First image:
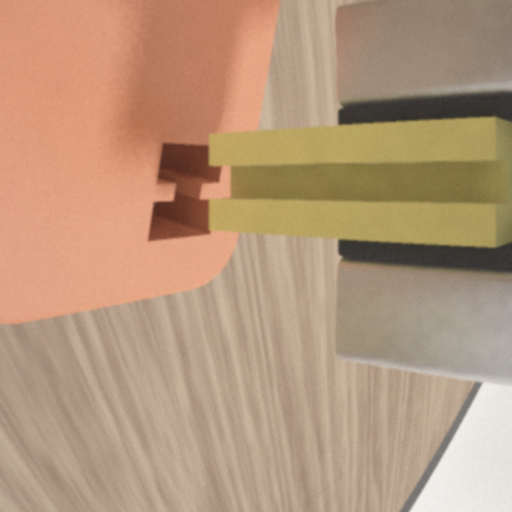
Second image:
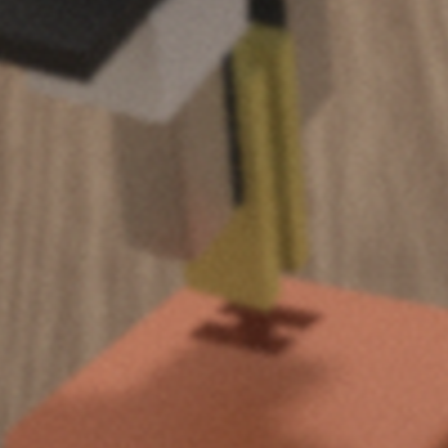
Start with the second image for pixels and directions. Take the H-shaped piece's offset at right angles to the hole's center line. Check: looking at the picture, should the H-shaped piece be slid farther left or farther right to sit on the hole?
Farther right
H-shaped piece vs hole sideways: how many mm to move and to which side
1 mm, right
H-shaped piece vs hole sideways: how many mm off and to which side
1 mm, left
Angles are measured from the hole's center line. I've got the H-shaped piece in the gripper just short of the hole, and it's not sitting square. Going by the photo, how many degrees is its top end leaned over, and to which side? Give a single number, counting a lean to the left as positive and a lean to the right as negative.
3°
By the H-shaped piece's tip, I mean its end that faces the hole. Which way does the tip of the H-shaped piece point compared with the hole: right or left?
Right
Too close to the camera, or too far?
Too close.
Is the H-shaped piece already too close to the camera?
Yes
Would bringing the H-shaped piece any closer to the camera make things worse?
Yes
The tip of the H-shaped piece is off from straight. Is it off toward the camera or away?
away
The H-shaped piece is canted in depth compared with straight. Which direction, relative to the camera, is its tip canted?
Away from the camera
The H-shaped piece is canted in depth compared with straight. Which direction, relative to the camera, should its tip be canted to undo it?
Toward the camera
